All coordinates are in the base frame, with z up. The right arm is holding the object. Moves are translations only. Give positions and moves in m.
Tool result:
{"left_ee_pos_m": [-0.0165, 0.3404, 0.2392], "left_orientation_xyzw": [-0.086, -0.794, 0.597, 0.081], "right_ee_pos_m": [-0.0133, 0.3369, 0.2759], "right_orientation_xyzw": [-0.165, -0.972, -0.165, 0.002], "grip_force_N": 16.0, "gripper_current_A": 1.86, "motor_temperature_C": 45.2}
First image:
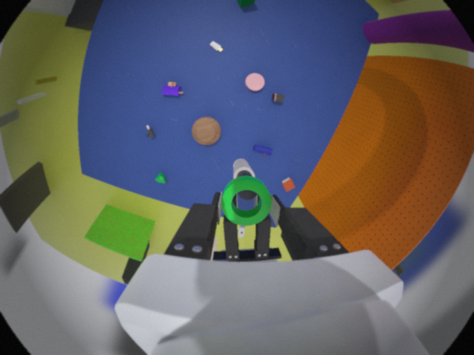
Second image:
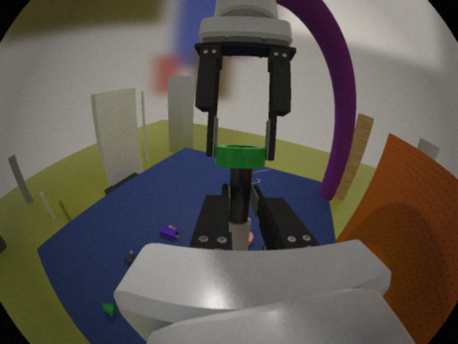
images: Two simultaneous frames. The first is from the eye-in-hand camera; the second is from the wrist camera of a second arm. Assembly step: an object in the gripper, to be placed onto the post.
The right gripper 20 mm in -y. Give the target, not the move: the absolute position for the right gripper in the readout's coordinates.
[-0.0133, 0.3169, 0.2759]
